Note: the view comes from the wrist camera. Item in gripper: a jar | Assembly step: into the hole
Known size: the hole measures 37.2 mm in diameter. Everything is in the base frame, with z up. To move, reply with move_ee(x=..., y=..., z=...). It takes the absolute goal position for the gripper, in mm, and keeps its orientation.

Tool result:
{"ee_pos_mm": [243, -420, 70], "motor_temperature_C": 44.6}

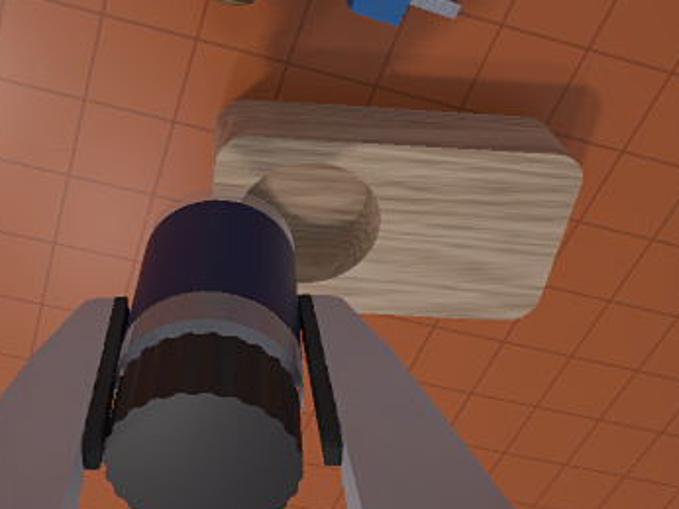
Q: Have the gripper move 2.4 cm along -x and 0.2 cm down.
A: move_ee(x=219, y=-420, z=68)
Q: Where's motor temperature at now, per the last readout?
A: 44.6 C
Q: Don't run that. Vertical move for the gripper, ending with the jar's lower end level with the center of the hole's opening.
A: move_ee(x=243, y=-420, z=40)
